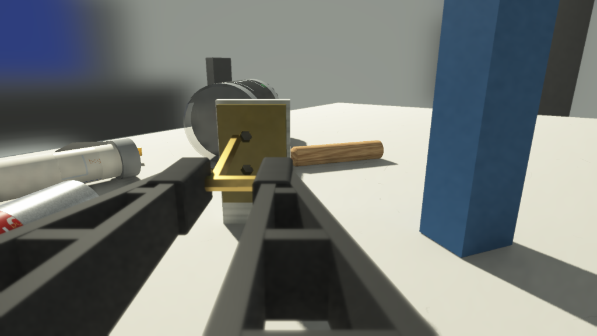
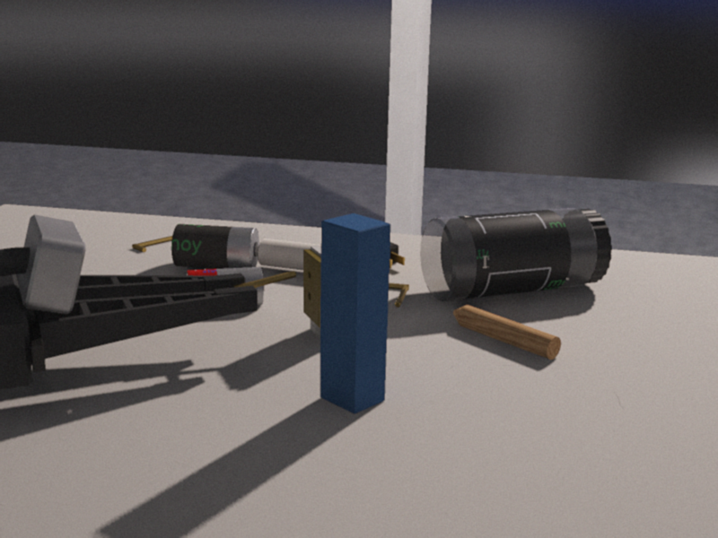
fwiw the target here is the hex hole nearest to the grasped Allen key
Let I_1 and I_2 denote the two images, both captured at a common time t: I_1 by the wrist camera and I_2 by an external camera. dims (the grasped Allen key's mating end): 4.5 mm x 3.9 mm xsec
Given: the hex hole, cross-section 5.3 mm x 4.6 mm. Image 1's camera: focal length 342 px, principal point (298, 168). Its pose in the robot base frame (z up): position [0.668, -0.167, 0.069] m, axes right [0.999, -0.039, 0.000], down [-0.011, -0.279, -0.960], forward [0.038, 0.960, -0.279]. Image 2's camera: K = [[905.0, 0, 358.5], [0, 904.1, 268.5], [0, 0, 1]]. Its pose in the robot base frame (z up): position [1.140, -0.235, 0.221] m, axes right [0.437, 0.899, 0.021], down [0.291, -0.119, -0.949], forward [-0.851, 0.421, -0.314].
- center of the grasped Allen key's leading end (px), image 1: (236, 139)
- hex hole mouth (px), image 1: (245, 136)
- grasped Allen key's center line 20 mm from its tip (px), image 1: (226, 159)
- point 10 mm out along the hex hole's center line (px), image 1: (241, 141)
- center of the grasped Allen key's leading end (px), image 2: (295, 273)
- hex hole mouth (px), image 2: (309, 274)
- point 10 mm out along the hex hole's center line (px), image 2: (294, 276)
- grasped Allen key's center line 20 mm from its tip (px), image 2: (264, 281)
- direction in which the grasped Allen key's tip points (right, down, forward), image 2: [0.91, -0.24, 0.34]
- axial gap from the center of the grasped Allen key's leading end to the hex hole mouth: 8.4 mm
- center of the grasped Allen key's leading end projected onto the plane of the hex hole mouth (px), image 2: (308, 272)
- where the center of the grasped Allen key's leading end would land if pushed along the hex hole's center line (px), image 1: (239, 135)
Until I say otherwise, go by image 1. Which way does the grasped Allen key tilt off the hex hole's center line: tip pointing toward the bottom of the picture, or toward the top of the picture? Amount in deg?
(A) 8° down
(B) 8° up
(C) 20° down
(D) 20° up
B
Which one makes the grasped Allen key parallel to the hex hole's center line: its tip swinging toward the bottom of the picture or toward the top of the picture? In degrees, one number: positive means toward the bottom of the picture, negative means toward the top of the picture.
8
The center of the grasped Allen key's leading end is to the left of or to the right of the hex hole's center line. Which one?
left
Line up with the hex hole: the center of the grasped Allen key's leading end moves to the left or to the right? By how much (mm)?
right, 2.4 mm
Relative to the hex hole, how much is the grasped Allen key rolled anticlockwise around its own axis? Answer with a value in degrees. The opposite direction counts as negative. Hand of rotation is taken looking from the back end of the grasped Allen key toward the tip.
0
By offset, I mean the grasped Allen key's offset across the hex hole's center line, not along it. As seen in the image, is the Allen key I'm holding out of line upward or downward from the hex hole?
upward
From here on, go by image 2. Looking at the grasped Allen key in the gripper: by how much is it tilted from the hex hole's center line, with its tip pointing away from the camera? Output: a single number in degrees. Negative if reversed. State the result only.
-3
